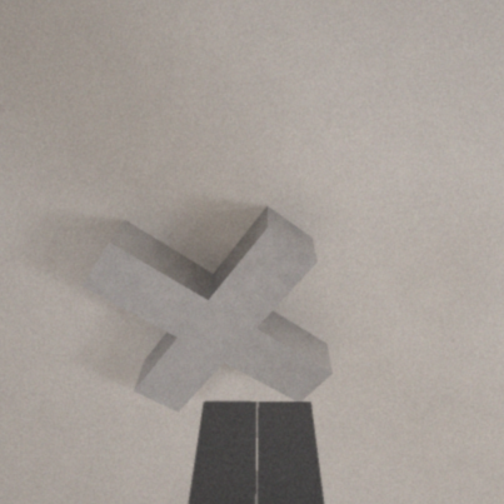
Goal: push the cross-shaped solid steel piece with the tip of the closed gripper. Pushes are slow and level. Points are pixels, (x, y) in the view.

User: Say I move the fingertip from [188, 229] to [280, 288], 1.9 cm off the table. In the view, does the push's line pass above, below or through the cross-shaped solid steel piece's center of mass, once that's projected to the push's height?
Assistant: Above it

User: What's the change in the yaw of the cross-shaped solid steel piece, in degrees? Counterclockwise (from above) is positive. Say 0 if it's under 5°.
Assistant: -29
